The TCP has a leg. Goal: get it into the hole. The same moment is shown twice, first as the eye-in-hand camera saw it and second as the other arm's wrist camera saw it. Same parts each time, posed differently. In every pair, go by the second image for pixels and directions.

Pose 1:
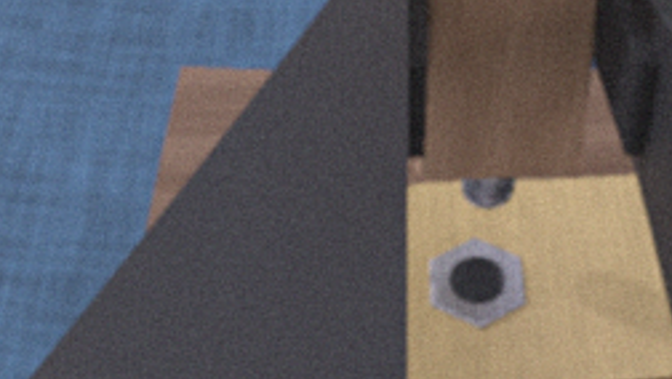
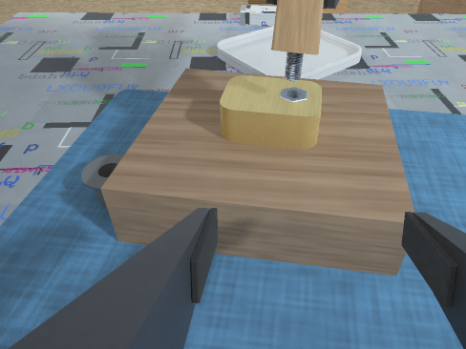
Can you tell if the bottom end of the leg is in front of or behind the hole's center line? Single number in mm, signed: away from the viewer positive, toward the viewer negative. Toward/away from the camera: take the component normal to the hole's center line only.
-10.1
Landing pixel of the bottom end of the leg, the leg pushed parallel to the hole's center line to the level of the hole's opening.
(290, 101)
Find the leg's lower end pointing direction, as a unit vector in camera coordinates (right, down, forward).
[-0.06, 0.80, 0.60]

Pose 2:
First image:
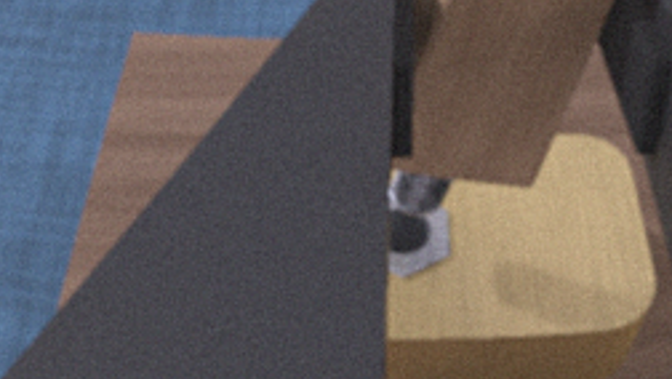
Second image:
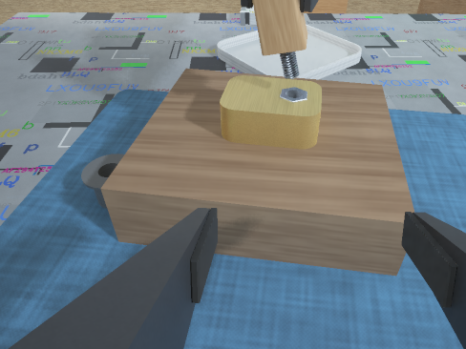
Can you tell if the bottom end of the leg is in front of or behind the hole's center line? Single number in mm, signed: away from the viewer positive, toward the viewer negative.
0.7
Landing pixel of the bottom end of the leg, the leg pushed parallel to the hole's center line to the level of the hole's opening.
(290, 93)
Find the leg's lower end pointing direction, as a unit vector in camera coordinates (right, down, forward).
[0.21, 0.78, 0.59]
